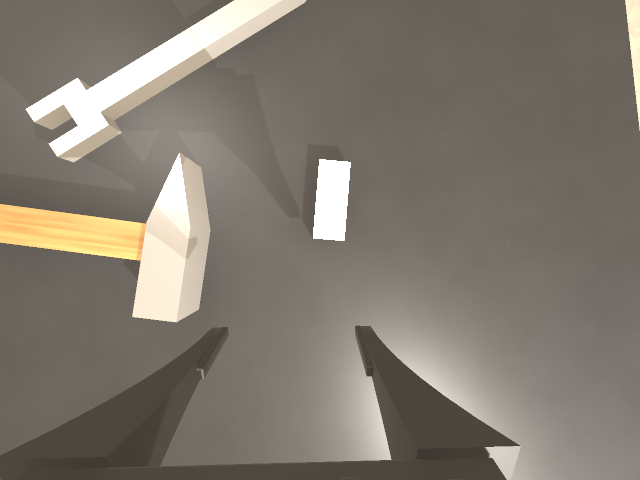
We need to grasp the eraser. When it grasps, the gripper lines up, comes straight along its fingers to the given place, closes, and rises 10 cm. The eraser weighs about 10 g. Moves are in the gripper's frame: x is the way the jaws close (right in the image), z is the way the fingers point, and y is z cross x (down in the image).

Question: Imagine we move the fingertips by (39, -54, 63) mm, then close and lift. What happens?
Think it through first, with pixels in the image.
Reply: Open fingertips: (312, 205) and (397, 205)
Their height above the table: 5 mm
Way in: clear.
The fingers overlap it by 7 mm from their tips.
Width at the pads: 21 mm
Once gripped, the pads press on it about 5° from head-on.
Weight: about 10 g
Center of mass: (331, 201)
The pads can hold that.
Answer: It's held firmly, and lifts cleanly.

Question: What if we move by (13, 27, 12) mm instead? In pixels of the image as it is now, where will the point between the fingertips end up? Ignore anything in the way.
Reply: (317, 357)

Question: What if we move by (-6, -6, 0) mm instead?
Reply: (279, 319)

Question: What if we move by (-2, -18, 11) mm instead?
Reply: (289, 286)

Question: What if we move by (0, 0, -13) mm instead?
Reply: (289, 349)

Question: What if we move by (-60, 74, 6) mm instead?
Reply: (191, 437)

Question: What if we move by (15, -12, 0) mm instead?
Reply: (324, 307)
